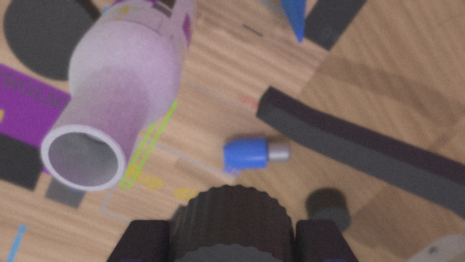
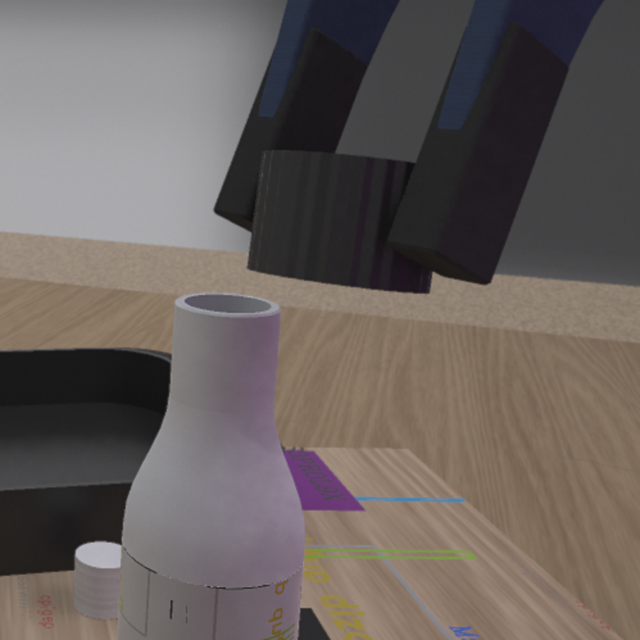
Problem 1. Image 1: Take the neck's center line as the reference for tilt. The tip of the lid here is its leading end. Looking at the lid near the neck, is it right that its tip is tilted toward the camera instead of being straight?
No
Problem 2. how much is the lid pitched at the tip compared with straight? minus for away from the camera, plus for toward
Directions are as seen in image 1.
-7°
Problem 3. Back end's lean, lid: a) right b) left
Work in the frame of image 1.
b
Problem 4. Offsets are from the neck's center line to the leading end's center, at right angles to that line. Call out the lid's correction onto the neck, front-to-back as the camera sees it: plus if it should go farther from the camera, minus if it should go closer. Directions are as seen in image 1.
-1.9 mm
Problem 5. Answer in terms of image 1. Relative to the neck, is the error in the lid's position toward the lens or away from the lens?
Away from the lens
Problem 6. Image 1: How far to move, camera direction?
1.9 mm toward the camera.
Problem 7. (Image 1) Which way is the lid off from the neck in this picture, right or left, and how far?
Right, 36.3 mm
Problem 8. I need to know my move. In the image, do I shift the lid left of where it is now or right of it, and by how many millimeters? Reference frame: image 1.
Left of it, 36.3 mm
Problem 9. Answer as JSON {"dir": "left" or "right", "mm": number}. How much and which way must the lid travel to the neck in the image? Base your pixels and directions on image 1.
{"dir": "left", "mm": 36.3}
